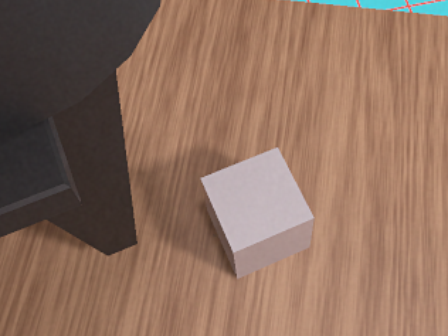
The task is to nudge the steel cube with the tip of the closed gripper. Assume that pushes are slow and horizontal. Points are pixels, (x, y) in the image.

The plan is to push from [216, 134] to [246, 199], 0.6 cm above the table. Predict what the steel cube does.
It slides along with almost no turn.
